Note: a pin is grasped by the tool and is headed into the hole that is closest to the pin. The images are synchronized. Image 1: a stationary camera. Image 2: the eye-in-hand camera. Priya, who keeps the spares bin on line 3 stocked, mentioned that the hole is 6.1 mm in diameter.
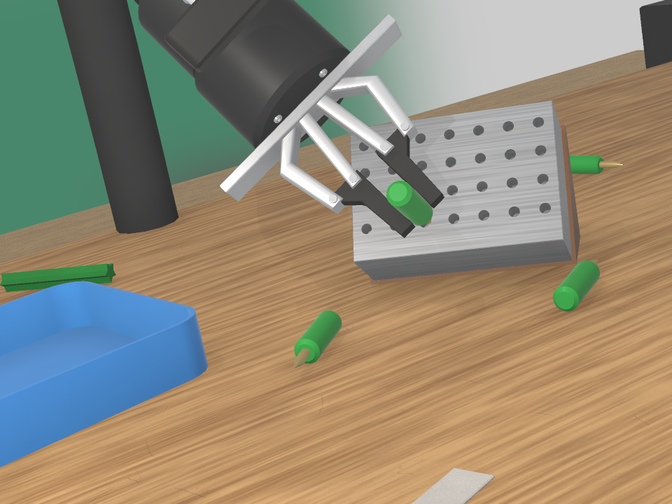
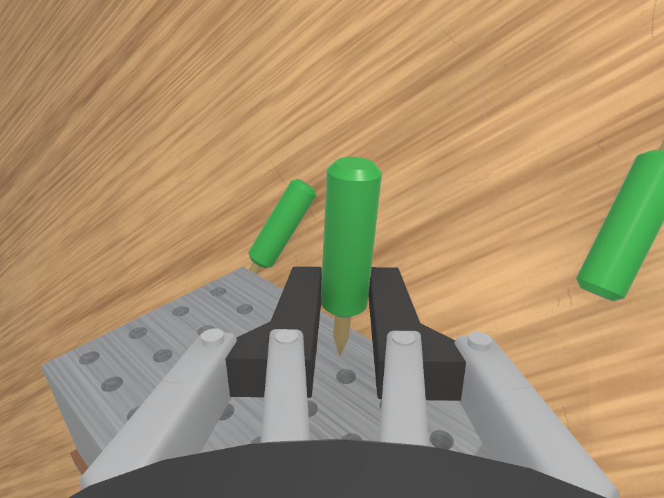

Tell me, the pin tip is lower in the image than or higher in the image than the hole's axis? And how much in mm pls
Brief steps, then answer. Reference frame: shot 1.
Leading end at (430, 222), hole at (424, 222)
Gap along the axis ≈ 4.5 mm
Pushed straight in, it lands at (432, 224)
Its miss has a component of 3.5 px toward the bottom of the picture
Scale that way ≈ 1.75 px/mm
Offset = 3.5 / 1.75 = 2.0 mm
Answer: lower, 2.0 mm

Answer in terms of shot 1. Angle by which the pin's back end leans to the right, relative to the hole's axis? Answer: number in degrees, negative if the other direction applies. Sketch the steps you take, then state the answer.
Leading end at (430, 222)
50 mm back along its center line: (404, 198)
If it were straight, that would be at (408, 193)
The difference has a component of 4.3 px to the left
At about 1.95 px/mm, that's 4.3 / 1.95 = 2.2 mm
Its back end leans asin(2.2 / 50) = 3° that way, so its leading end points to the right
Answer: -3

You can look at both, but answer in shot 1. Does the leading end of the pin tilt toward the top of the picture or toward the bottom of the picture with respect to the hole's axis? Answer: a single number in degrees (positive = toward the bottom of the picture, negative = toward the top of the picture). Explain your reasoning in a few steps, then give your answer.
Leading end at (430, 222)
50 mm back along its center line: (404, 198)
If it were straight, that would be at (408, 193)
The difference has a component of 4.0 px toward the bottom of the picture
At about 1.89 px/mm, that's 4.0 / 1.89 = 2.1 mm
Its back end leans asin(2.1 / 50) = 2° that way, so its leading end points toward the top of the picture
Answer: -2

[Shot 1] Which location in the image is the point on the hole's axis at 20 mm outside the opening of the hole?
(415, 211)

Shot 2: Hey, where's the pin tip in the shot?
(339, 354)

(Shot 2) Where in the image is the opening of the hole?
(346, 376)

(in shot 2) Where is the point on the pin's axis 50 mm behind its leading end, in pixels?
(351, 203)

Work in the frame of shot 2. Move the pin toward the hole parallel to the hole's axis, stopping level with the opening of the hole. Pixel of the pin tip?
(339, 365)
